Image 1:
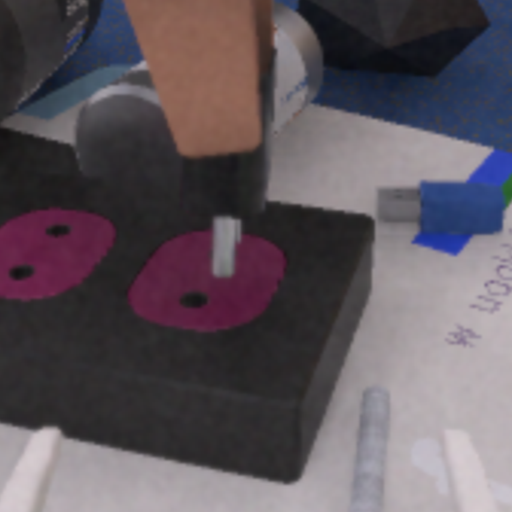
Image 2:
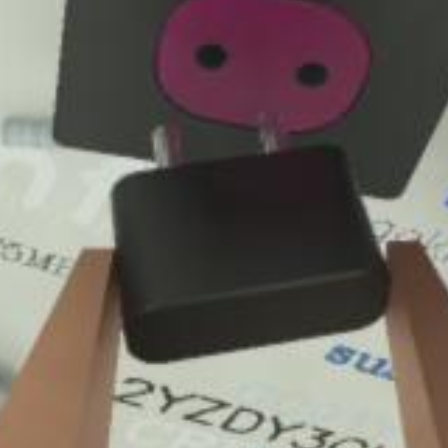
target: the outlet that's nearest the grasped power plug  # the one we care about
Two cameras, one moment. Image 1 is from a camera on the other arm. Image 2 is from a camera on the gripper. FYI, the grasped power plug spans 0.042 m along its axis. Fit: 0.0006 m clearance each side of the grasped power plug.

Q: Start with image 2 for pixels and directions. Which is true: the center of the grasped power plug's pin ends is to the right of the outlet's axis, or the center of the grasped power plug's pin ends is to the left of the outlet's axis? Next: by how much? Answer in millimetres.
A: 7.9 mm left
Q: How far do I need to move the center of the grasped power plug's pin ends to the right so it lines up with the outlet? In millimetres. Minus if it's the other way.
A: 7.9
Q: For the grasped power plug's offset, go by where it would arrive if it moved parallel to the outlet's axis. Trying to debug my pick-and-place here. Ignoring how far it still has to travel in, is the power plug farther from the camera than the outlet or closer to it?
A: Farther
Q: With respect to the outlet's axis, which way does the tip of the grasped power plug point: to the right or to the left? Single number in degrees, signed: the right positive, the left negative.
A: -11
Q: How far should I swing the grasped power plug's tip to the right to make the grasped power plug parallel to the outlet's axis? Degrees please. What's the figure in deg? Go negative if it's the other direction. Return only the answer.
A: 11
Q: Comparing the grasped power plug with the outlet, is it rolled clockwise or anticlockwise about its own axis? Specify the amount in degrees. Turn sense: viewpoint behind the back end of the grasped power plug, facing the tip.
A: 14° anticlockwise
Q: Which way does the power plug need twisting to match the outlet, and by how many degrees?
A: Clockwise, 14°
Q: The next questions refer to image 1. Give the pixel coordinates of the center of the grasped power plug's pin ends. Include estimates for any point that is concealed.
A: [226, 256]
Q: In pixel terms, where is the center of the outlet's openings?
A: [208, 275]
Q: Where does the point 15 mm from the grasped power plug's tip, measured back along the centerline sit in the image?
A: [228, 187]
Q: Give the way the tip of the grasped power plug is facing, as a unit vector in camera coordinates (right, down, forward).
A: [-0.05, 0.89, 0.45]
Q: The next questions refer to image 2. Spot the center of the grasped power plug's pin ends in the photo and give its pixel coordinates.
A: [216, 124]
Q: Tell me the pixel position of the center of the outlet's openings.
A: [262, 66]
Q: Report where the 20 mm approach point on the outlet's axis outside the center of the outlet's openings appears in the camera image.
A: [261, 142]
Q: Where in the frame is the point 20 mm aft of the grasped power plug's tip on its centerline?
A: [235, 208]
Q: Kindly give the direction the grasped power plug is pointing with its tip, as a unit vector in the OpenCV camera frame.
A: [-0.18, -0.69, 0.70]
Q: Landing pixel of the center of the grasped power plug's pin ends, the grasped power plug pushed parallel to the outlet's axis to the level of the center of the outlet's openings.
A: [218, 87]
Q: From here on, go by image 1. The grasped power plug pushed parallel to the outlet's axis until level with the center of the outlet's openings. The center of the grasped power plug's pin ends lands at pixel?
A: [228, 297]
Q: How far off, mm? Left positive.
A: -4.0 mm
